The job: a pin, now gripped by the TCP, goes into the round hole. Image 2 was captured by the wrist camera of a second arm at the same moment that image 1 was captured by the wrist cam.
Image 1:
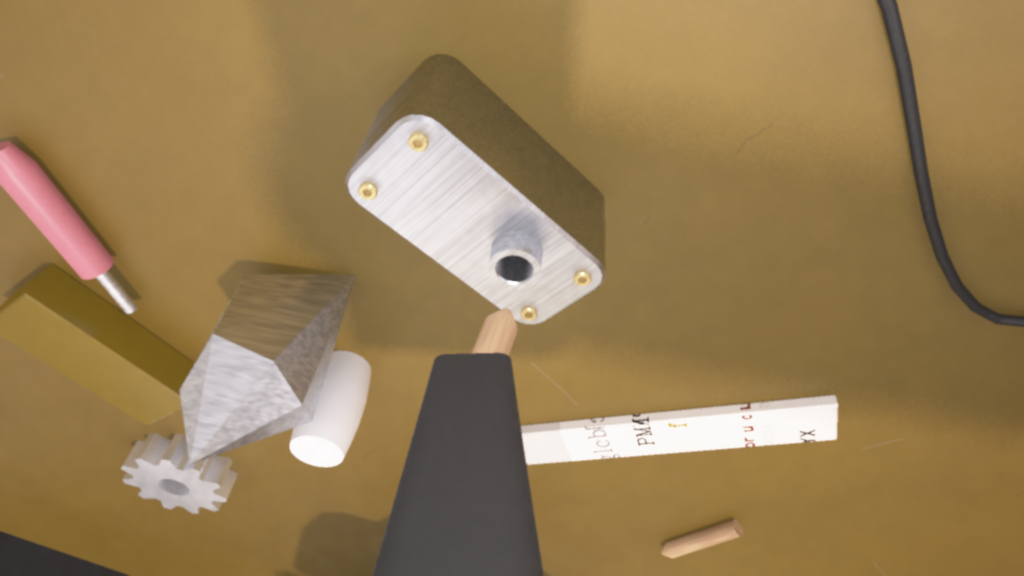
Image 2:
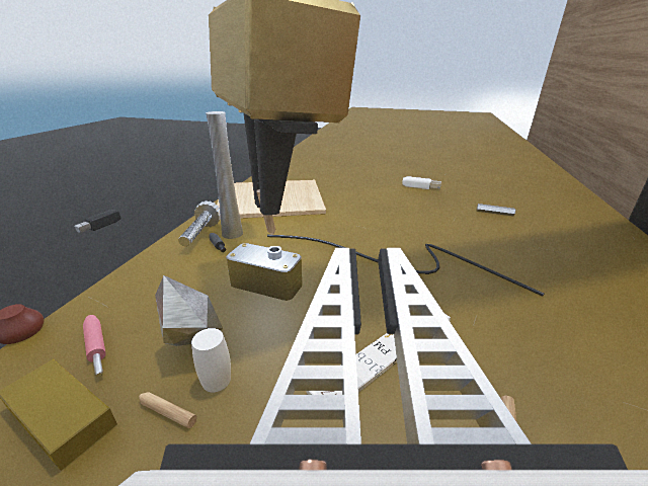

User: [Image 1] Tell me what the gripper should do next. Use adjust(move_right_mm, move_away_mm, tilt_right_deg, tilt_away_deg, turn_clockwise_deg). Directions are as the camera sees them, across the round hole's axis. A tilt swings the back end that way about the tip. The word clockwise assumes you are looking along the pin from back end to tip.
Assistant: adjust(0.4, 0.6, 9, -1, 0)
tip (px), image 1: (506, 311)
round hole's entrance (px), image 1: (514, 270)
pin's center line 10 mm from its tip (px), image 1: (492, 347)
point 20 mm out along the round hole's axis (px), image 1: (504, 338)
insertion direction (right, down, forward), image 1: [0.10, -0.68, 0.73]
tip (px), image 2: (272, 234)
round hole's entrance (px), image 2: (274, 249)
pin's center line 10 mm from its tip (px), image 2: (269, 223)
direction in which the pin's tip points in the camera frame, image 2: [0.15, 0.84, 0.53]
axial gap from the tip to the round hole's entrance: 13.5 mm
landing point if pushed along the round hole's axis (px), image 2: (273, 249)
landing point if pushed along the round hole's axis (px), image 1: (513, 267)

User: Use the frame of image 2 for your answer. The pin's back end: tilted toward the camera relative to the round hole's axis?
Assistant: yes
